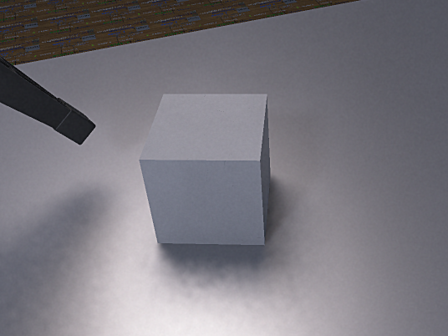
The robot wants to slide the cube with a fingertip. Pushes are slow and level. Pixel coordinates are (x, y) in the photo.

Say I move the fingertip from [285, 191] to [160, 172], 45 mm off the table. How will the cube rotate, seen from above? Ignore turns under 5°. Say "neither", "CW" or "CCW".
CW

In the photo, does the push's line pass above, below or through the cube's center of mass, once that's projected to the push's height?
Below it
